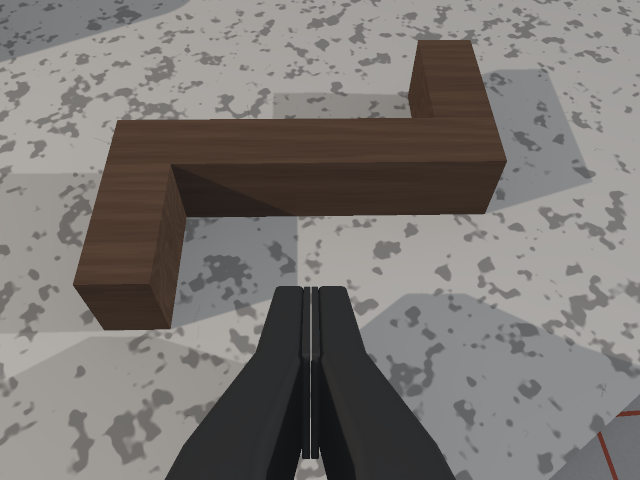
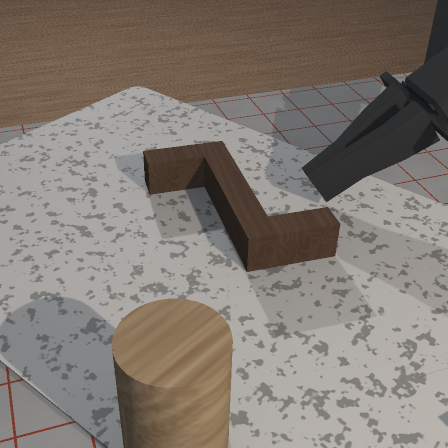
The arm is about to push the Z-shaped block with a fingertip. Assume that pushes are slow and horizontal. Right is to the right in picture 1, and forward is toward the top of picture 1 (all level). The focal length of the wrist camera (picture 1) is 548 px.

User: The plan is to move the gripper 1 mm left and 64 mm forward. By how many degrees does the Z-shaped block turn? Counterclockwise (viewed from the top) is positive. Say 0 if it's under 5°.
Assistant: 0

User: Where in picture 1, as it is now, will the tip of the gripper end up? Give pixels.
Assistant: [308, 142]

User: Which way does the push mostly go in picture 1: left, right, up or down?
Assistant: up

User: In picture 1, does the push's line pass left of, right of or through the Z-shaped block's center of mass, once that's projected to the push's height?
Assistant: Through it
